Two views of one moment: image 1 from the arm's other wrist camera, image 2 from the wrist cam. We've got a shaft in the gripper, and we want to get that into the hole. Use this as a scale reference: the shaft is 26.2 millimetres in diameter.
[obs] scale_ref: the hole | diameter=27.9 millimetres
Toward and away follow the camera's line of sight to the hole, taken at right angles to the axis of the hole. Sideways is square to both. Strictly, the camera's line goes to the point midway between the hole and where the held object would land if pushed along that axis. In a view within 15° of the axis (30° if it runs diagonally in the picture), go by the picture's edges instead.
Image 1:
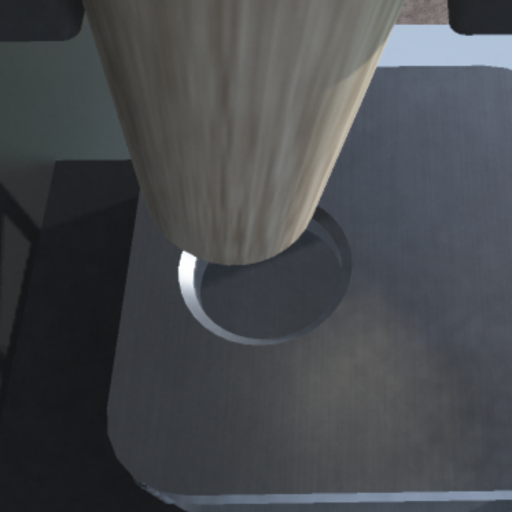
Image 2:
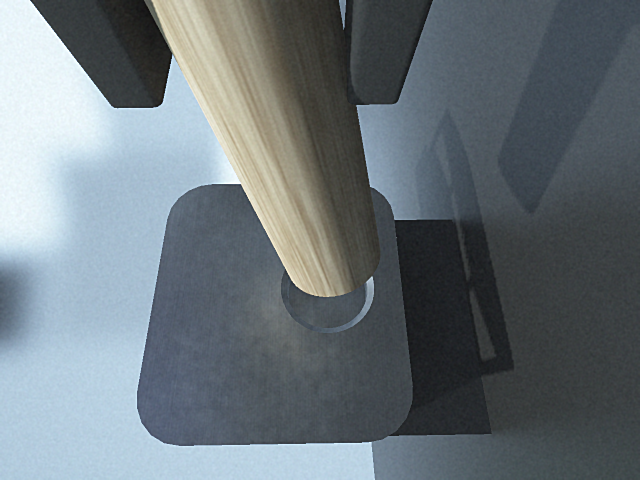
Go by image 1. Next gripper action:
Tilt the shaft's back end 7° to the left and 19° away from the viewer, pivoting on its leading end. Move the shaft 0.8 mm to the right. Then push it straight in.
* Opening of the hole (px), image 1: [265, 265]
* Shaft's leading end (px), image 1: [231, 180]
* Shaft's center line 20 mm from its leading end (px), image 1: [235, 126]
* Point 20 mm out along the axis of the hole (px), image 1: [245, 205]
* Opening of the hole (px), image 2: [327, 286]
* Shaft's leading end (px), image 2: [332, 255]
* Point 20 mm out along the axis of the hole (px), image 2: [329, 264]
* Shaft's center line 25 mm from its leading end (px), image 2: [309, 187]
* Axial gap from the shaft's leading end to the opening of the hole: 26.6 mm
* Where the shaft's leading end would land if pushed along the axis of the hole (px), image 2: [329, 286]
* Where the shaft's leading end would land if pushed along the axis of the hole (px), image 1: [261, 265]
